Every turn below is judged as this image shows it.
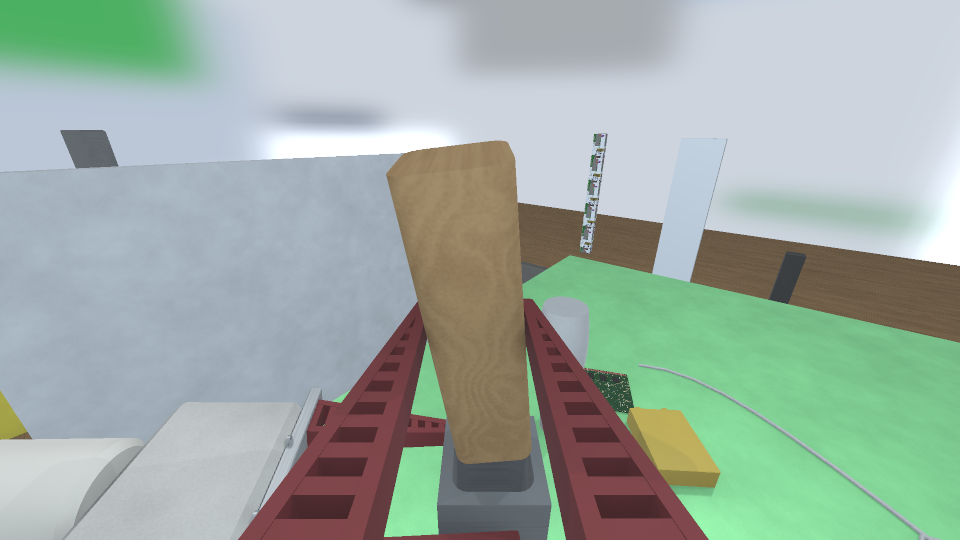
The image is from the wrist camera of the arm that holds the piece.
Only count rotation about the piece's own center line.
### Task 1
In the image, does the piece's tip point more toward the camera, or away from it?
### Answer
Away
